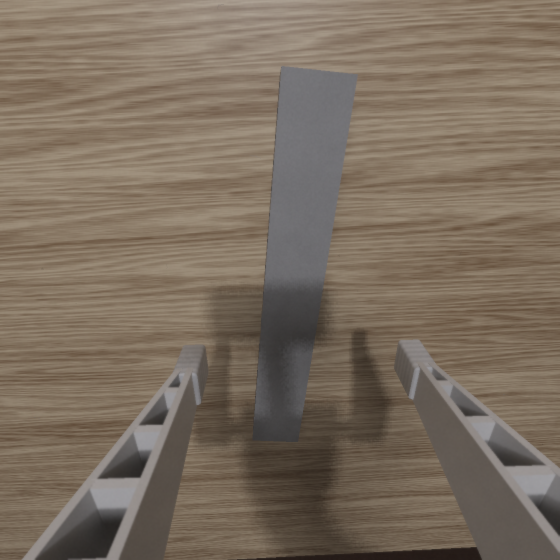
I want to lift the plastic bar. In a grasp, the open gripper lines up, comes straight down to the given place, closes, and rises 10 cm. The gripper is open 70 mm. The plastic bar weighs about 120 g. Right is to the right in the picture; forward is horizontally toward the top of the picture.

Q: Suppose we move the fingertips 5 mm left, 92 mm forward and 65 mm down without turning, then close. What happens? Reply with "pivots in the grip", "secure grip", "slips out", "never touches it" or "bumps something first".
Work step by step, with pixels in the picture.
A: Open fingertips: (201, 89) and (364, 88)
Their height above the table: 3 mm
Way in: clear.
The fingers overlap it by 20 mm from their tips.
Width at the pads: 28 mm
Once gripped, the pads press on it head-on.
Weight: about 120 g
Center of mass: (290, 292), 96 mm horizontally from the middle of where it's gripped
The pads can hold that.
Answer: secure grip

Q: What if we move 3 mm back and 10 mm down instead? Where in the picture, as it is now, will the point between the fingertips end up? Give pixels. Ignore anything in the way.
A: (299, 347)

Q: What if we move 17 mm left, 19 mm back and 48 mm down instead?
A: (261, 327)

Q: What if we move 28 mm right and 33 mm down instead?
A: (355, 310)

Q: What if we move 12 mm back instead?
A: (301, 382)
